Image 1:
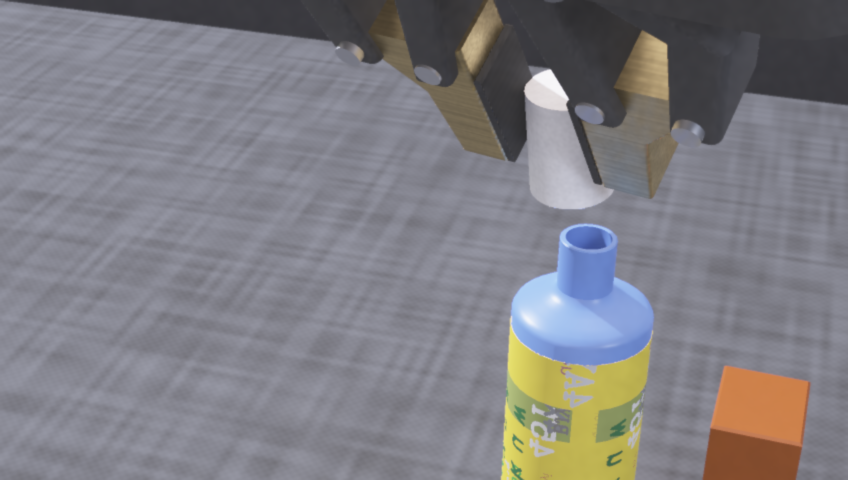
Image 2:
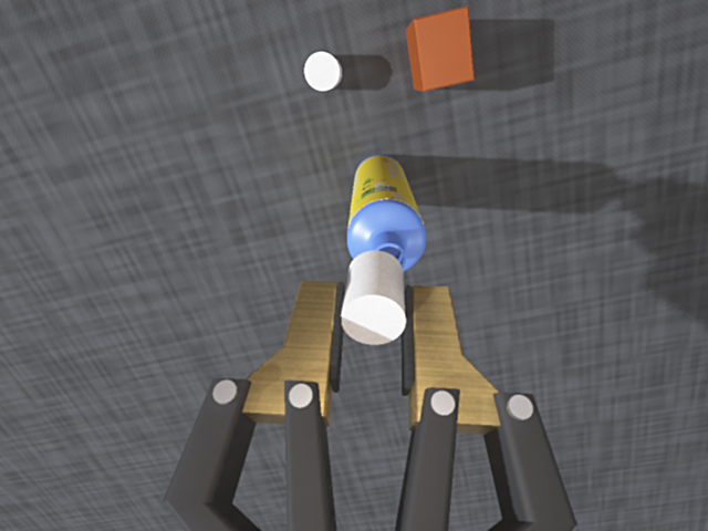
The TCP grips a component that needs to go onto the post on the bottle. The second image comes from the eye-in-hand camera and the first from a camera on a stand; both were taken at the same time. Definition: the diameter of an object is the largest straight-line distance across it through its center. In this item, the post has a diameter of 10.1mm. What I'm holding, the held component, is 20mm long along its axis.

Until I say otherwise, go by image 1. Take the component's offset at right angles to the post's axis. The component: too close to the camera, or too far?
Too far
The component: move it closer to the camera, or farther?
Closer
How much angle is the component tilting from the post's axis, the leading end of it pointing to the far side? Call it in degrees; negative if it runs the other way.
+6
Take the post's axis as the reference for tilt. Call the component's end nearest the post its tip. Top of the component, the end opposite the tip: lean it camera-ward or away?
Away
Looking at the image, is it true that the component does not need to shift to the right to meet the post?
No
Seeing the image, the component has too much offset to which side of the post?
The left
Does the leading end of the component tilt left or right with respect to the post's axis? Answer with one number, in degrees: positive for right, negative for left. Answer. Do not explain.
+5
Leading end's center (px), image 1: (572,186)
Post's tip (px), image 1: (588,237)
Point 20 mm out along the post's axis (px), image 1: (598,134)
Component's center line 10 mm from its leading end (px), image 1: (570,137)
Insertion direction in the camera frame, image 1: [-0.02, 0.86, 0.50]
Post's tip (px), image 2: (388,259)
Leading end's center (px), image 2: (375,273)
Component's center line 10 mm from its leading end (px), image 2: (374,295)
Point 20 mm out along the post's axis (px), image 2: (392,293)
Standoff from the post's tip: 9.1 mm
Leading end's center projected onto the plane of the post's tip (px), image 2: (375,259)
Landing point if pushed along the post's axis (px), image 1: (568,232)
